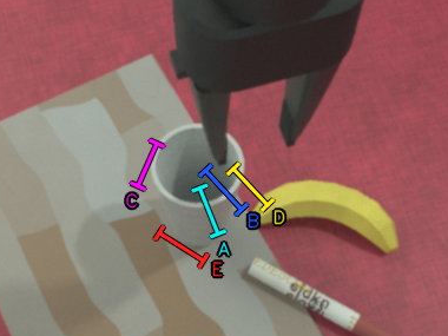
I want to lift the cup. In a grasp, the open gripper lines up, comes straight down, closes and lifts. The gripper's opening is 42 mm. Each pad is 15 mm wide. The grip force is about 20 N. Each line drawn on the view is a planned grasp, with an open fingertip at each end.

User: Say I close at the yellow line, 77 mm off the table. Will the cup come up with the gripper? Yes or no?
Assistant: No
